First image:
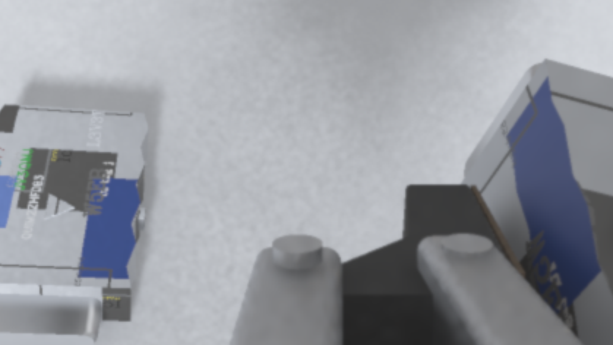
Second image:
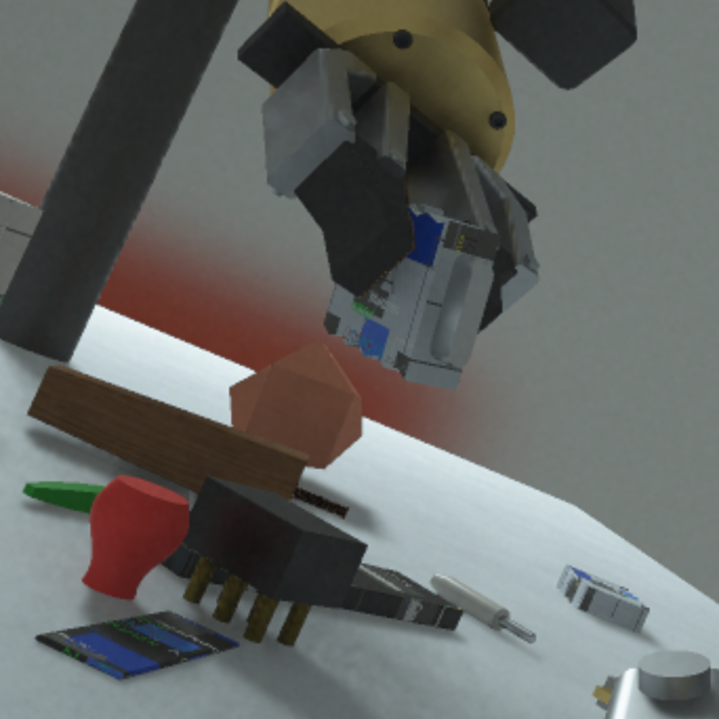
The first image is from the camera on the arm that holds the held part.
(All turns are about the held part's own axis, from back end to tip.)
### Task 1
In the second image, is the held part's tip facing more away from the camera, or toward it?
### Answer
Toward

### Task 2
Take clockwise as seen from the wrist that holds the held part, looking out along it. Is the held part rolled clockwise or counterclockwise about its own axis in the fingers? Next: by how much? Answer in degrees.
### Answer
Clockwise, 19°
